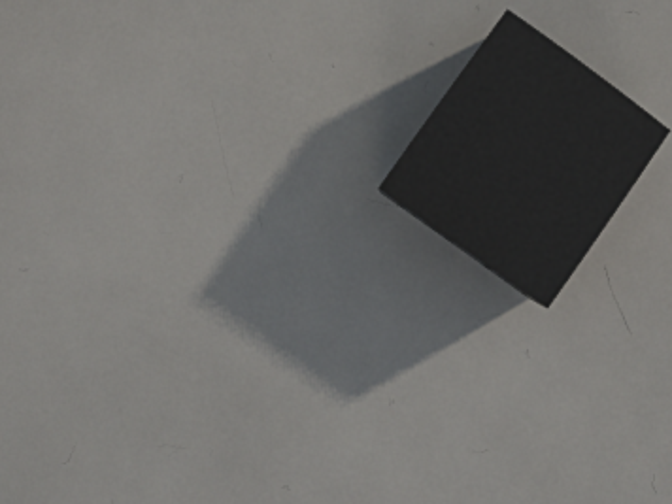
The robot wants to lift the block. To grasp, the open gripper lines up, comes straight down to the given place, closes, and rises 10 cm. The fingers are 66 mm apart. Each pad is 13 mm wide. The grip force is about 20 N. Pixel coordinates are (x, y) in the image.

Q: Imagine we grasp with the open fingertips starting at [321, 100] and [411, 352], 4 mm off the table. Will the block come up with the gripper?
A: No
